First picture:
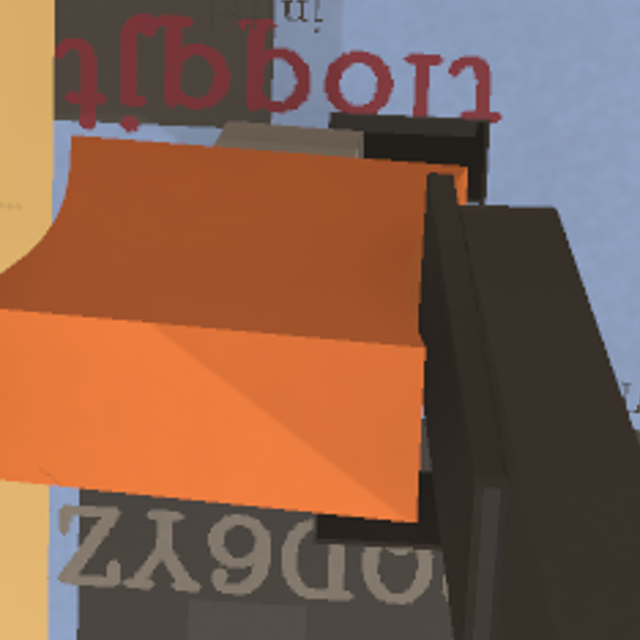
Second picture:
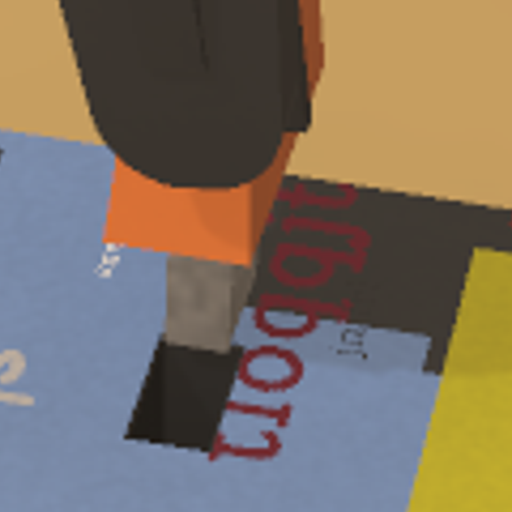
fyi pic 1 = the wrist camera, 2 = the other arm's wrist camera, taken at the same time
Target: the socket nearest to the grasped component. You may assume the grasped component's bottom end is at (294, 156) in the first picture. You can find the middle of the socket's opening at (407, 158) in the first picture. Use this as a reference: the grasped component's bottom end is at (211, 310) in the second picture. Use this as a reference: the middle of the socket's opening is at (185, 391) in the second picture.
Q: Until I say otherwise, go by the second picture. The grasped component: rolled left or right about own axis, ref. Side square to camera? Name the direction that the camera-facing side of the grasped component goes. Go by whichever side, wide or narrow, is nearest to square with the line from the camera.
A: left
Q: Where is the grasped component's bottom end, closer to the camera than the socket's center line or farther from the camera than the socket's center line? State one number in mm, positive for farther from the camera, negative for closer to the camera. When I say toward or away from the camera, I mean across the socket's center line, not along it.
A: 6
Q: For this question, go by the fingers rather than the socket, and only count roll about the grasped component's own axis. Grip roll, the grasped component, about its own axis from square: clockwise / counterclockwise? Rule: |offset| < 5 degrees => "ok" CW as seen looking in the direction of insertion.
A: ok
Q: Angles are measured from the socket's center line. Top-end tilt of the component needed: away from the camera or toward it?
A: The top end needs tilting 6° toward the camera.
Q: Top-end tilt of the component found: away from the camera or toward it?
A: The top end is tilted 6° away from the camera.
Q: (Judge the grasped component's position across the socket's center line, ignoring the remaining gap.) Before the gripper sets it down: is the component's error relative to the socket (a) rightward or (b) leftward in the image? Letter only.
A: a
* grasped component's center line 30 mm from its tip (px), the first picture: (197, 374)
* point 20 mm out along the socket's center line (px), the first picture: (409, 298)
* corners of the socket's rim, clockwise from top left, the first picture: (333, 115), (486, 123), (482, 200), (330, 193)
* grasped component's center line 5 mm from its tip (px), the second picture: (214, 238)
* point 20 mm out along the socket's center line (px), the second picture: (187, 104)
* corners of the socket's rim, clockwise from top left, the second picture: (164, 334), (241, 347), (208, 449), (128, 436)
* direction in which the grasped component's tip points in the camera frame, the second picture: [-0.05, 0.78, 0.63]
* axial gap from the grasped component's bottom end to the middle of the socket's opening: 1 mm
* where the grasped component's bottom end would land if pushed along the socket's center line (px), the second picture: (210, 317)
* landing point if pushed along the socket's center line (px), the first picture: (294, 153)
